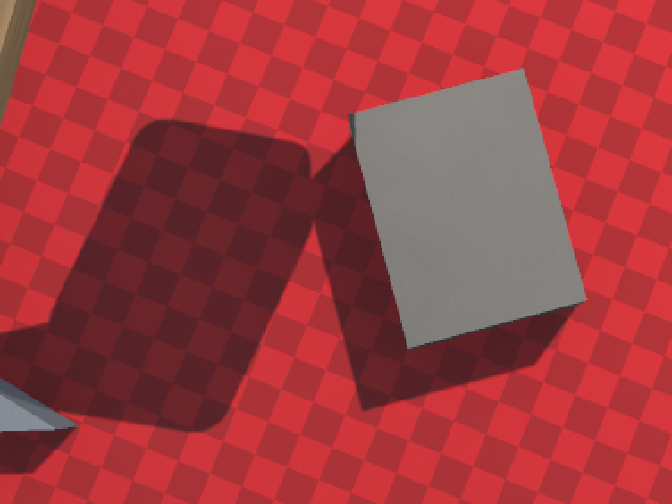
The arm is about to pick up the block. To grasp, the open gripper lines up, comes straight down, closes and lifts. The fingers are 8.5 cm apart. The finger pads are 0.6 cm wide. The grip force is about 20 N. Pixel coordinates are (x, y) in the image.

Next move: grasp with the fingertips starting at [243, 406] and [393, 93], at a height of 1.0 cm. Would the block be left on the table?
Yes.
